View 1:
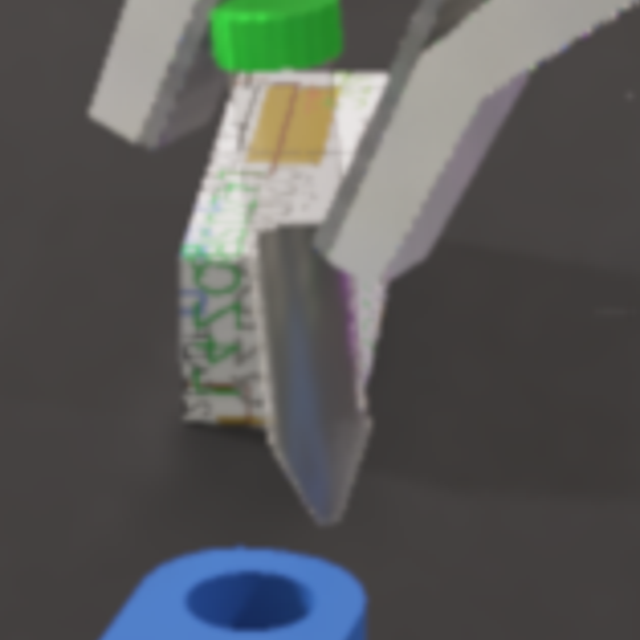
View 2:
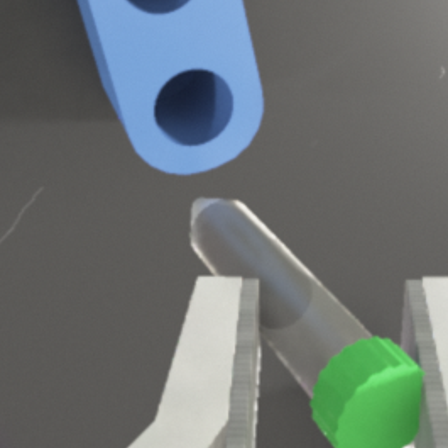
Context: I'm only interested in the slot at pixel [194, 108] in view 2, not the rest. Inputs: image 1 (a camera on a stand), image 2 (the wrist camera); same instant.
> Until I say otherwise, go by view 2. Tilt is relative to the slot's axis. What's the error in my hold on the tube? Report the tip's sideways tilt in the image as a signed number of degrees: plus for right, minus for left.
-7°
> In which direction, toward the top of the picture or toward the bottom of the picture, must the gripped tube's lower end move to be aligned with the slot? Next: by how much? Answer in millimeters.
Up, 18 mm
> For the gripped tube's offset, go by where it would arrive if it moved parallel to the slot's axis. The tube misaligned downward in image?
Yes
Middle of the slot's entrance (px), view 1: [250, 601]
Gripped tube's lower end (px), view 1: [327, 519]
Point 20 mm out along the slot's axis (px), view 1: [249, 436]
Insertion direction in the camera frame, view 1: [0.02, 0.93, 0.35]
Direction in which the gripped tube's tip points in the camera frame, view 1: [0.11, 0.95, 0.29]
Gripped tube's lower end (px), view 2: [199, 205]
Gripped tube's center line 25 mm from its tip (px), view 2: [258, 271]
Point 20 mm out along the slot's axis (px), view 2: [226, 149]
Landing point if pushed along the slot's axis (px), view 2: [196, 199]
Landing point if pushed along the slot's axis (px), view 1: [327, 537]
